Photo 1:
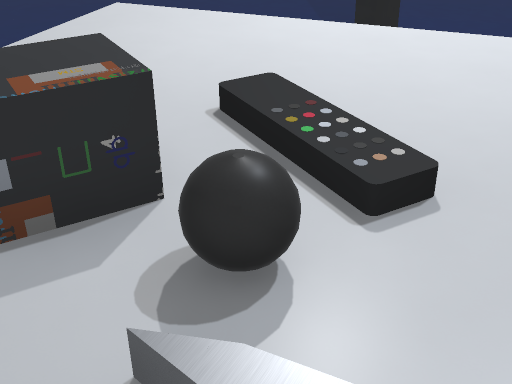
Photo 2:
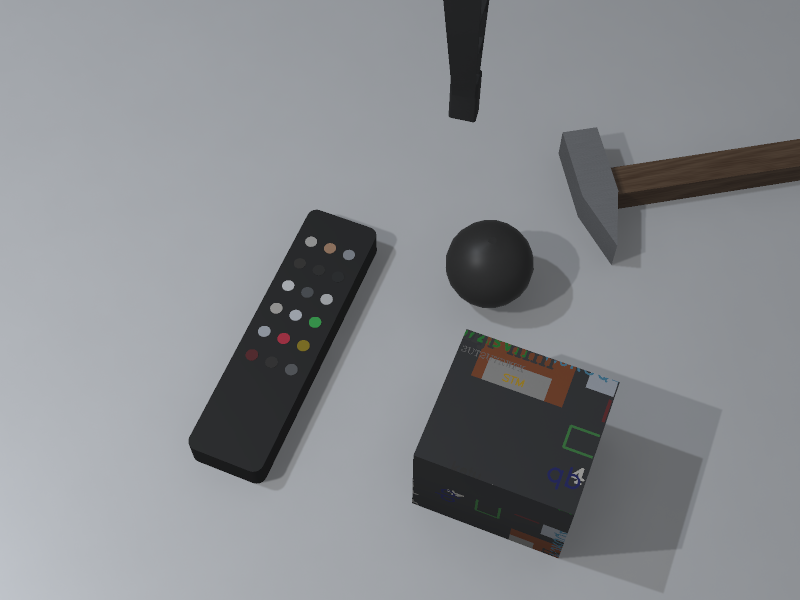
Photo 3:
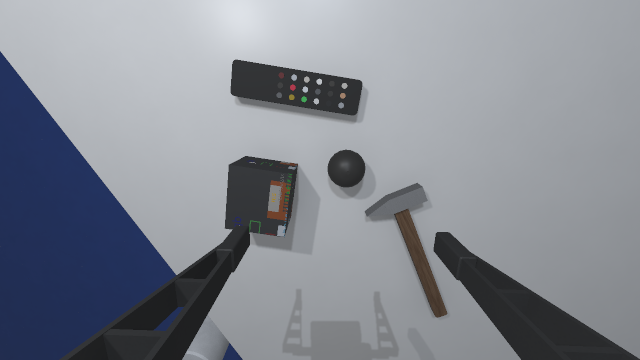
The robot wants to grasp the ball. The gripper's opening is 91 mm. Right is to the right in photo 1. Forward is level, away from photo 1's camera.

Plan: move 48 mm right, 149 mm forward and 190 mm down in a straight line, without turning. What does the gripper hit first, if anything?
Nothing
